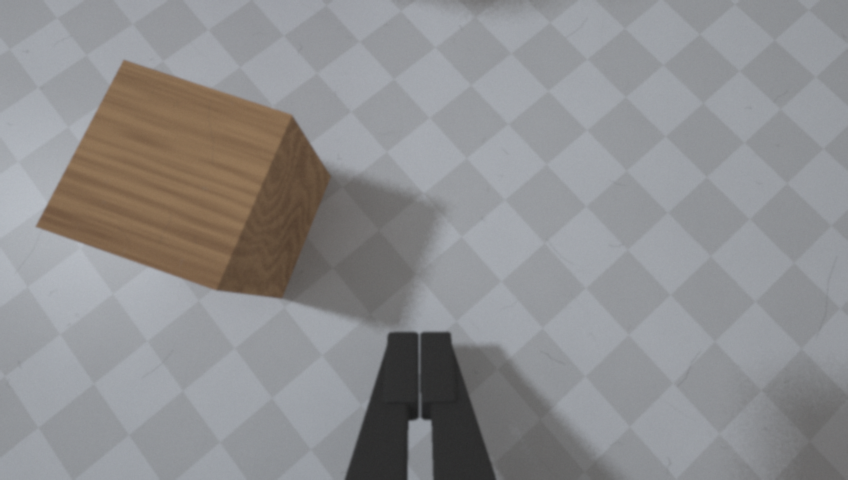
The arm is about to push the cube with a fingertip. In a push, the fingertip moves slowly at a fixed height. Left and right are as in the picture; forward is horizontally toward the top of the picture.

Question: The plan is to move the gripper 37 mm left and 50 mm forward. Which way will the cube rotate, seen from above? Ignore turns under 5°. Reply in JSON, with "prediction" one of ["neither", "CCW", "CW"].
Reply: {"prediction": "CCW"}

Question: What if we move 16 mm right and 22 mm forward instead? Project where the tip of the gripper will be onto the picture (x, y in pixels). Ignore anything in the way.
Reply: (481, 253)

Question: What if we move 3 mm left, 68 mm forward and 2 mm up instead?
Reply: (410, 84)
